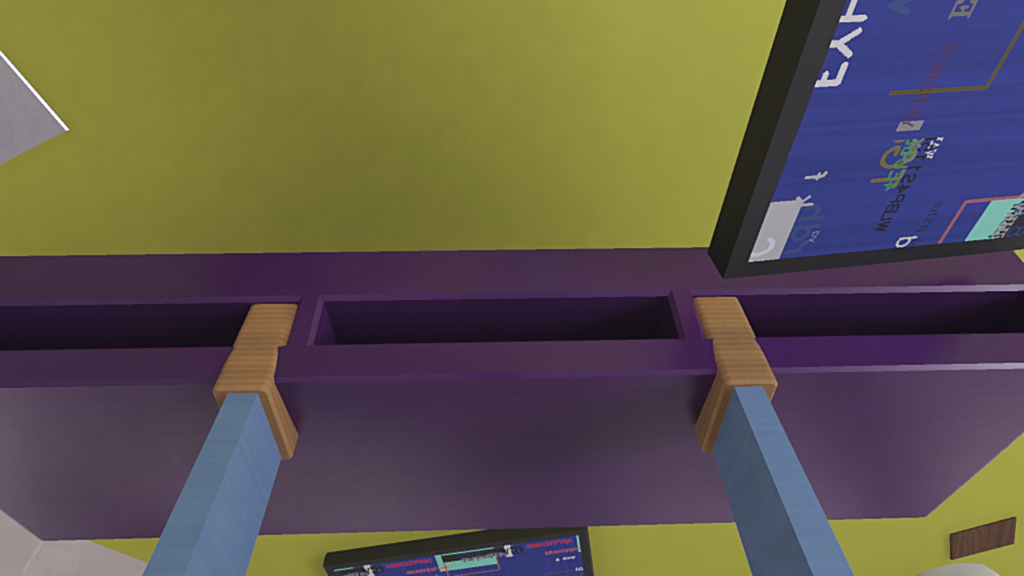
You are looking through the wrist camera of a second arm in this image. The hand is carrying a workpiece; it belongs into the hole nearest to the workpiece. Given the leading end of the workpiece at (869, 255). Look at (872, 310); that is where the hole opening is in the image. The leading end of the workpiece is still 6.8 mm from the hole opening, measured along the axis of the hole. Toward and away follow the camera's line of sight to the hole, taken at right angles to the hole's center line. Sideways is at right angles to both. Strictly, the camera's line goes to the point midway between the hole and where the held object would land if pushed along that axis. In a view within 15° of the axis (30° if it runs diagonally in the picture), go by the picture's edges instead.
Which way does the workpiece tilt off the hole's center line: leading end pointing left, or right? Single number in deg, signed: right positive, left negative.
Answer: 1
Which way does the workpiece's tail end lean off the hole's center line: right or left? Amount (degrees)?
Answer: Left, 1°
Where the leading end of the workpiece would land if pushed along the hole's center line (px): (855, 280)
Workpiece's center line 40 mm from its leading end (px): (983, 50)
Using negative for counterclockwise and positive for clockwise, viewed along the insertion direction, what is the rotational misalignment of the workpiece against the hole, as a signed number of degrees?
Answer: -7°
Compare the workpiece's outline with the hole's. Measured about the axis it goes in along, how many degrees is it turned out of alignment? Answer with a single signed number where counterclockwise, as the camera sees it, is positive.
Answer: +7 degrees
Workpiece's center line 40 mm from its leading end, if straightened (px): (986, 55)
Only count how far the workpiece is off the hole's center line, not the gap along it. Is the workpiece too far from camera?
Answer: Yes
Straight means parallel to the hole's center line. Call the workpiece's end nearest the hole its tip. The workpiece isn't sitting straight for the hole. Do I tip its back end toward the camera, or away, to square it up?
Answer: Toward
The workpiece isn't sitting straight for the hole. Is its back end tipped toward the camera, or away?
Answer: Away
